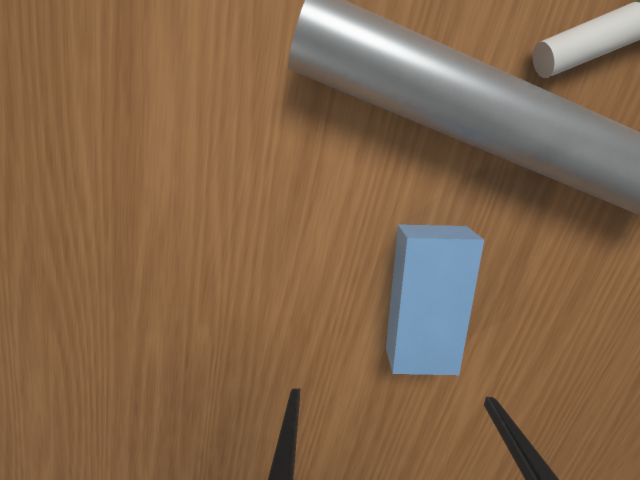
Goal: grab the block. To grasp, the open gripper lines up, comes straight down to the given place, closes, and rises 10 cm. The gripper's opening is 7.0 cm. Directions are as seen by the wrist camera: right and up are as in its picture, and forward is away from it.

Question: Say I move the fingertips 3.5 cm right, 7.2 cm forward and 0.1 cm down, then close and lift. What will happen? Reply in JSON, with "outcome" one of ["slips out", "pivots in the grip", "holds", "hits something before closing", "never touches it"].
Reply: {"outcome": "holds"}

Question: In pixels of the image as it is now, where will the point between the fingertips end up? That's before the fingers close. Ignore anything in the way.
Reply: (426, 342)

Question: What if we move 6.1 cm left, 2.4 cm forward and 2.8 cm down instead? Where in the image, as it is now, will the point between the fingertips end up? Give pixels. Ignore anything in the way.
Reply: (245, 436)

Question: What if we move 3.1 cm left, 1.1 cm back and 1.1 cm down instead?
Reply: (310, 441)

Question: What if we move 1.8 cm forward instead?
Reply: (384, 377)

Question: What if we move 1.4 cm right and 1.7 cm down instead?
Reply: (429, 441)

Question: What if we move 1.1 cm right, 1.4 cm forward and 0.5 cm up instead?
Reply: (410, 369)

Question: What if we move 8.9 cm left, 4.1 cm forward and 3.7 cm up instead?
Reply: (196, 284)

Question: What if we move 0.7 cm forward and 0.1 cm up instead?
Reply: (388, 385)
